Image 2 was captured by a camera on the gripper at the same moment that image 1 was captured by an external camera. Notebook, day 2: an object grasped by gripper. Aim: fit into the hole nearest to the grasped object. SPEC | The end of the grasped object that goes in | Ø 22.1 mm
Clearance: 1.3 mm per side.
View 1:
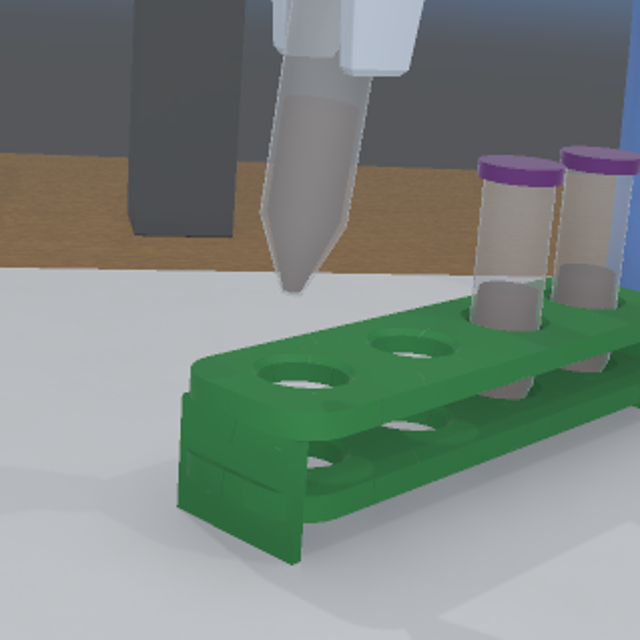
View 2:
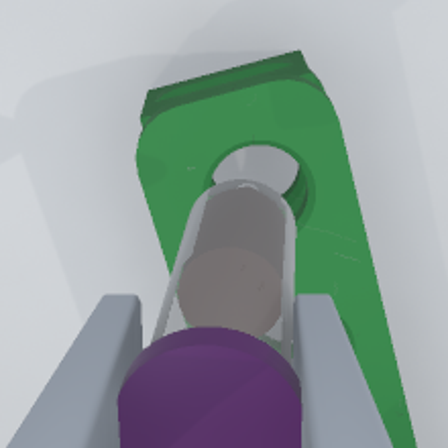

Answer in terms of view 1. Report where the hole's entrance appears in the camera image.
(304, 370)
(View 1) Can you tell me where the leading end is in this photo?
(291, 292)
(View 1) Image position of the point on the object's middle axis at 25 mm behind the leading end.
(306, 198)
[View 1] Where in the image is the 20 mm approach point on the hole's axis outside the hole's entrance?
(309, 297)
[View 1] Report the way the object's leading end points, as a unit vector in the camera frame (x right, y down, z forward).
[-0.16, 0.94, 0.30]
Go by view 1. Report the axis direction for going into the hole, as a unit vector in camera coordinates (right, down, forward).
[-0.07, 0.97, 0.25]
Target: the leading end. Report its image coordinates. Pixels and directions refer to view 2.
(247, 194)
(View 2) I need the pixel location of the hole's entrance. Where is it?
(259, 195)
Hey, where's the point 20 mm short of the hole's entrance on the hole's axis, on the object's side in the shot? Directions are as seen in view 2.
(263, 222)
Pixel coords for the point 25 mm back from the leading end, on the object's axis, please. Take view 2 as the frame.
(240, 240)
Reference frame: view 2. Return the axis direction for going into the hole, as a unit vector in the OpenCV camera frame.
[-0.04, -0.34, 0.94]
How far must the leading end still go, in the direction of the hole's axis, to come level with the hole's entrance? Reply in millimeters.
22.9 mm
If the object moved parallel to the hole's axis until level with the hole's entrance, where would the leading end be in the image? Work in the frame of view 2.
(244, 165)
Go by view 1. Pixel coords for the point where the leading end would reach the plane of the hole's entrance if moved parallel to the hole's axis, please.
(285, 377)
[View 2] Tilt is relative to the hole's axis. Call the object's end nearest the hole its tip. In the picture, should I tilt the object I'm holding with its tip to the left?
Yes
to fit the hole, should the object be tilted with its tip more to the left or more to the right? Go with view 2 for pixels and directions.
left
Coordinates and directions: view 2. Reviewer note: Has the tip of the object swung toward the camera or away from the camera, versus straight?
The tip has swung 2° toward the camera.
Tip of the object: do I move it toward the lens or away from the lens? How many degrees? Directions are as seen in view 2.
Away from the lens, 2°
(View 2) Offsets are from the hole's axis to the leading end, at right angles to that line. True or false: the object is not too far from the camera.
True
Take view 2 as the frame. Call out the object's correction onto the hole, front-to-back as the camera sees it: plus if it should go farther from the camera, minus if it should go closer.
+8.1 mm
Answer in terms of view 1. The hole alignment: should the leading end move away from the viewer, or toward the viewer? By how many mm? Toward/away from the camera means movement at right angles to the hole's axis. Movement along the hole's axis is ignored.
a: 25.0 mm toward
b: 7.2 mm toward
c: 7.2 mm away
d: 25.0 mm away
c
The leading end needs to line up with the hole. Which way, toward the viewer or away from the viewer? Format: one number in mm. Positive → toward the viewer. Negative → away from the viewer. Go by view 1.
-7.2
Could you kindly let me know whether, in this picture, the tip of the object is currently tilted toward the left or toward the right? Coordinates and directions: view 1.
The tip is tilted toward the left.
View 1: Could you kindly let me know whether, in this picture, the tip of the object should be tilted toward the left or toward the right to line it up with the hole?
The tip should be tilted toward the right.
